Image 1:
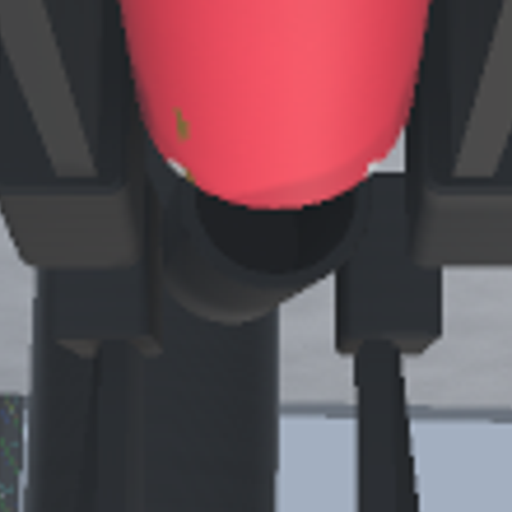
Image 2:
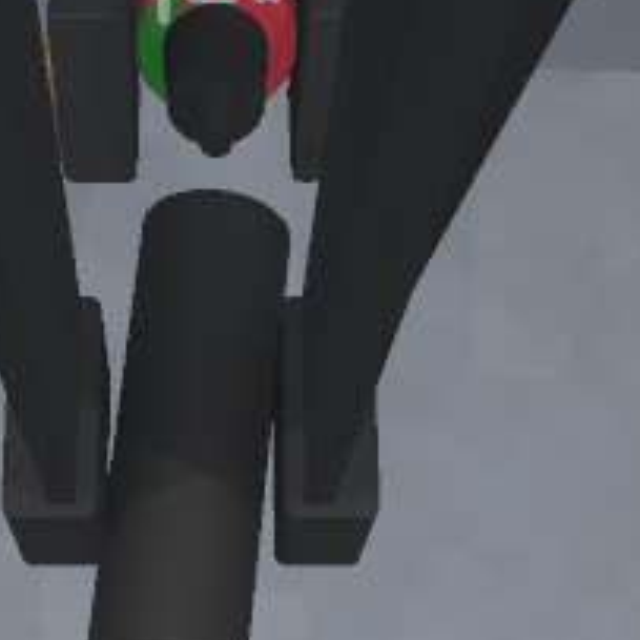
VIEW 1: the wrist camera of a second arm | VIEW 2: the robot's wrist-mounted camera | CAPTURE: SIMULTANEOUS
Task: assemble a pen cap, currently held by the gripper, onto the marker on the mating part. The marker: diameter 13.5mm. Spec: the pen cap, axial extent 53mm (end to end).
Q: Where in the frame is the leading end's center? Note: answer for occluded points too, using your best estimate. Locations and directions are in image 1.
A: [276, 192]

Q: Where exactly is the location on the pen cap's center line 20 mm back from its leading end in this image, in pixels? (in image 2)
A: [198, 387]

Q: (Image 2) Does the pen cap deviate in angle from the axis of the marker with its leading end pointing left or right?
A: Right

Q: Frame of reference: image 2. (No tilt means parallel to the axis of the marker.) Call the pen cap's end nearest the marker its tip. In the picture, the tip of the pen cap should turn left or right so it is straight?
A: left

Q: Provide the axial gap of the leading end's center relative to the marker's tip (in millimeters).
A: 12 mm

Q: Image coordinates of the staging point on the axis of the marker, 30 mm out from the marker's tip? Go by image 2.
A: [217, 337]

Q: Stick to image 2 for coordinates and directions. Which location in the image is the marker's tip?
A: [216, 144]

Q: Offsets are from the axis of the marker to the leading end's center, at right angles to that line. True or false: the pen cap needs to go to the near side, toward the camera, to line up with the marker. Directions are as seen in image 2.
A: True

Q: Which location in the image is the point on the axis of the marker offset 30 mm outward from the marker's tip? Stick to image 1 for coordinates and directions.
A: [276, 277]

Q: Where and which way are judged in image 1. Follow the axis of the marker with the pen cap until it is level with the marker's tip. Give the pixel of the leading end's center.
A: [275, 140]

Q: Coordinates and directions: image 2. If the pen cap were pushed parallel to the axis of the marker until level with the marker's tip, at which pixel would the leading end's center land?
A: [216, 158]

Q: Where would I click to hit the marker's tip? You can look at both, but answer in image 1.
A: [275, 163]

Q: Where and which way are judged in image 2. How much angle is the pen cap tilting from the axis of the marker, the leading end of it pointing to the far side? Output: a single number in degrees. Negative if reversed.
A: -13.6

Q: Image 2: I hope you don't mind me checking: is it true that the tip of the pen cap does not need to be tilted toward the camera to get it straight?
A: Yes

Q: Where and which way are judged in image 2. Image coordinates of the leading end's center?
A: [216, 231]

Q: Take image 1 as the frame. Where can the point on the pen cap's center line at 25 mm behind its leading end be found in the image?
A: [250, 223]

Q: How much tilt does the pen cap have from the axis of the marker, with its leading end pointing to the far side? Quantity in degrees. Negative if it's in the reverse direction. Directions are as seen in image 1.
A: -13.7

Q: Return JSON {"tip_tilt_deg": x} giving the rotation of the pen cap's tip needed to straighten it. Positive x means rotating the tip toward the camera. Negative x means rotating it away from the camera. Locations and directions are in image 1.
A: {"tip_tilt_deg": -13.7}
